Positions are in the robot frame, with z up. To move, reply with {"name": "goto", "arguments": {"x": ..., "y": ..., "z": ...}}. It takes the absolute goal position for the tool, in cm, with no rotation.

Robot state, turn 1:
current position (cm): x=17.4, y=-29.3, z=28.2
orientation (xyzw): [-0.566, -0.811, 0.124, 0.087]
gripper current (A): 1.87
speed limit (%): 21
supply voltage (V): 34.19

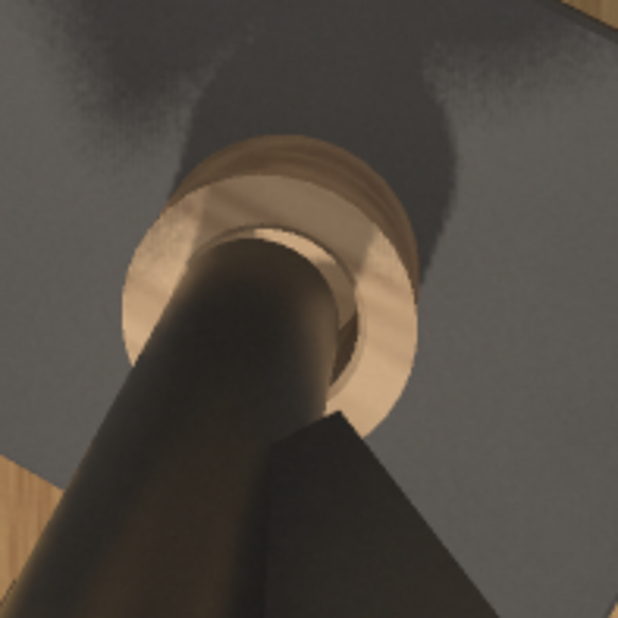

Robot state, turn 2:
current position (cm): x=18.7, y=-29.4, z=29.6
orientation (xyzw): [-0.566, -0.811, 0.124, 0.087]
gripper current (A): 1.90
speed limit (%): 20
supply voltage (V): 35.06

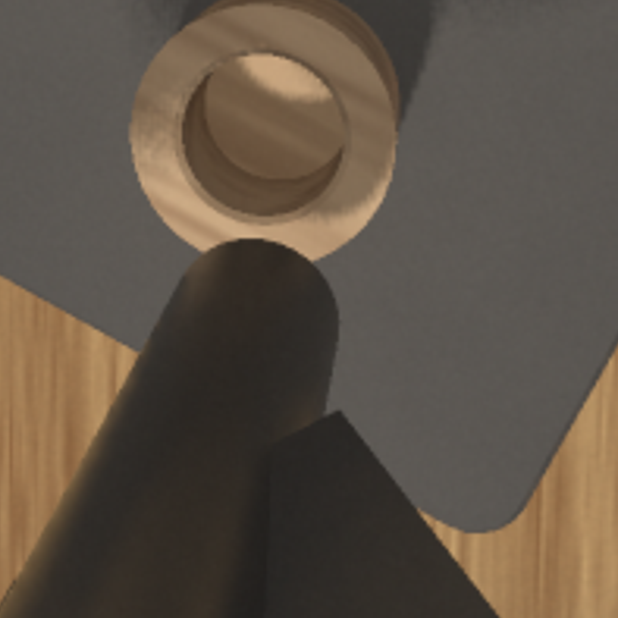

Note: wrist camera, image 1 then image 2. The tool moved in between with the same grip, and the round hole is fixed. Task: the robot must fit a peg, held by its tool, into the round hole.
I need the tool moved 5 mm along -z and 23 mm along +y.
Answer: {"name": "goto", "arguments": {"x": 18.7, "y": -27.1, "z": 29.1}}

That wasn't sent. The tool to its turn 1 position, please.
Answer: {"name": "goto", "arguments": {"x": 17.4, "y": -29.3, "z": 28.2}}
